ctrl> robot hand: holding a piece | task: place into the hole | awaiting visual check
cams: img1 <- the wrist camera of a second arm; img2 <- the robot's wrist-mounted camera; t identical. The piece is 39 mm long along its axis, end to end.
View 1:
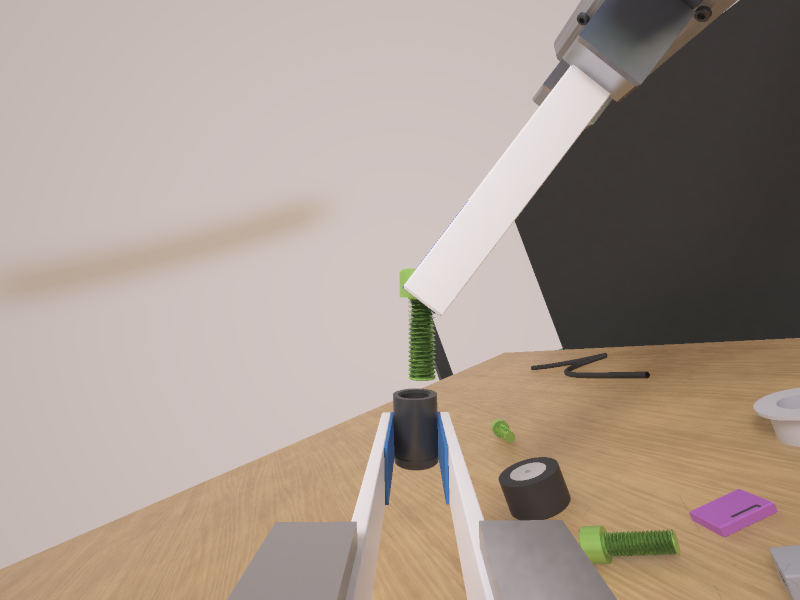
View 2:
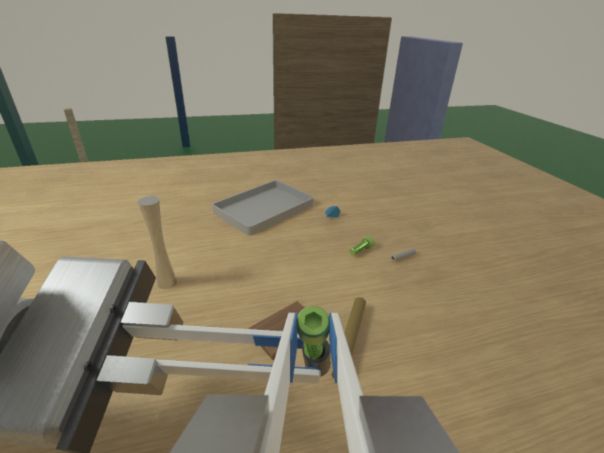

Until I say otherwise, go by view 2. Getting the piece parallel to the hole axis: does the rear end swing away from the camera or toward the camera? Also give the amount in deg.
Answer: Away, 1.2 degrees
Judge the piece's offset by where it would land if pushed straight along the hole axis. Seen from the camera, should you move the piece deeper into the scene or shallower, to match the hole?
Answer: Deeper
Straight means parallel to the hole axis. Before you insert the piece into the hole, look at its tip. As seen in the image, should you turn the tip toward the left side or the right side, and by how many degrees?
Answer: The right side, 2.4 degrees
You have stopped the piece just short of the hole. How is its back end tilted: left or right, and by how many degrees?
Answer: Right, 2.4°
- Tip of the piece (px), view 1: (422,378)
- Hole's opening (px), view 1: (414,393)
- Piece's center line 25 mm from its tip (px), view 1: (421,308)
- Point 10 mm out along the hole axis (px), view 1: (414,366)
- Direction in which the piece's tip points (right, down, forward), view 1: [0.01, 1.00, 0.02]
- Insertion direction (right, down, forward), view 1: [0.03, 1.00, 0.06]
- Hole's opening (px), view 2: (316,349)
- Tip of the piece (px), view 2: (313,350)
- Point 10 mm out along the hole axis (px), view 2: (315,342)
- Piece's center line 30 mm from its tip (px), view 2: (313,328)
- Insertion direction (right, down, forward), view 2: [0.07, 0.64, 0.77]
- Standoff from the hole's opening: 5.8 mm
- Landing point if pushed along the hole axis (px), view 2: (313,353)
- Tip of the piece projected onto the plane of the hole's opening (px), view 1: (422,394)
